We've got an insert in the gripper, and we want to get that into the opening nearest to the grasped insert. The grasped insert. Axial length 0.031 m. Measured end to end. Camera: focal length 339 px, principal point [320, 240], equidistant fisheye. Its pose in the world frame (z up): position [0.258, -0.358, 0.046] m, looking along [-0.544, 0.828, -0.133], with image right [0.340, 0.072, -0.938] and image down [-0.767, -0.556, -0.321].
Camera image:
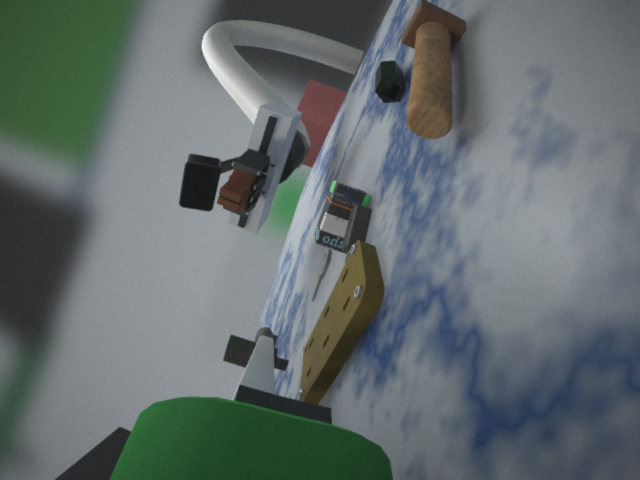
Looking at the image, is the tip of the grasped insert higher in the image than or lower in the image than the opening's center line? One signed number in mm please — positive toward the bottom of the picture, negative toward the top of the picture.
-0.2
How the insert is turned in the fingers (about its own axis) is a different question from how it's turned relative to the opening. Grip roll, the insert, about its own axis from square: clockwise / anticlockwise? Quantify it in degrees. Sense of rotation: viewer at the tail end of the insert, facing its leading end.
Hard to tell from this view: probably between 22° clockwise and 12° anticlockwise. A closer look or another angle would help.
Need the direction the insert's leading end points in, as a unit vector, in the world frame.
[0.00, 0.00, -1.00]
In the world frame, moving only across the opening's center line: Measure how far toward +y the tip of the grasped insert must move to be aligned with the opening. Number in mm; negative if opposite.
-0.2
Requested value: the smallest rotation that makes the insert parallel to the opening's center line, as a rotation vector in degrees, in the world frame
[0, 0, 0]
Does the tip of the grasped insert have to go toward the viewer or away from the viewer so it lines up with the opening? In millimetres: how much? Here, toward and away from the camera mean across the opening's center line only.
Can't tell exactly from this view: somewhere between 6.0 mm toward and 4.0 mm away. A closer look or another angle would help.
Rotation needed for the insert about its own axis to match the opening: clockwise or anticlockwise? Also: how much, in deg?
Can't tell exactly from this view: somewhere between 5° clockwise and 29° anticlockwise. I'd look again from closer, or from another side.
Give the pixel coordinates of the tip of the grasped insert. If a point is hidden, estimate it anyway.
[286, 365]
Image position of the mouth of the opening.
[308, 372]
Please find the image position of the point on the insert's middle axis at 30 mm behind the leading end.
[229, 348]
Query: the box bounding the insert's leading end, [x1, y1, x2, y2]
[284, 360, 288, 371]
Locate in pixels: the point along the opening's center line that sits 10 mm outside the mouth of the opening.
[290, 367]
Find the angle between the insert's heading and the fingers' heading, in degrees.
90°
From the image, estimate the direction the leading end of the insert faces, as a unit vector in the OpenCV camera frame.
[0.94, 0.32, 0.13]
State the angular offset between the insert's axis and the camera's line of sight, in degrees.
81°
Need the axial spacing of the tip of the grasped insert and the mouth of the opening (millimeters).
11.8 mm
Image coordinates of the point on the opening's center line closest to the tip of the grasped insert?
[286, 366]
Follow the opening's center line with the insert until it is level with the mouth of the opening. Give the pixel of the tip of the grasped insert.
[308, 371]
